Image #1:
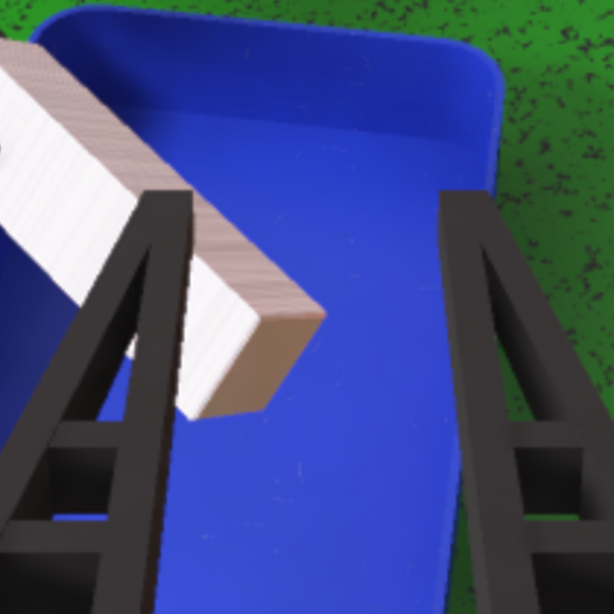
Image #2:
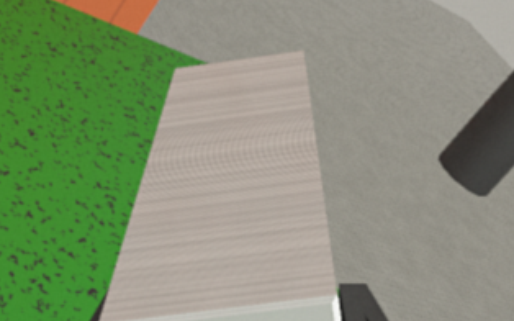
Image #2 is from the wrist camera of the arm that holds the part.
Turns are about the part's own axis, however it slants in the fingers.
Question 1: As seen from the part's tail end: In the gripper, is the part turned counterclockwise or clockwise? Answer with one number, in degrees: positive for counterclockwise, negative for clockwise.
9
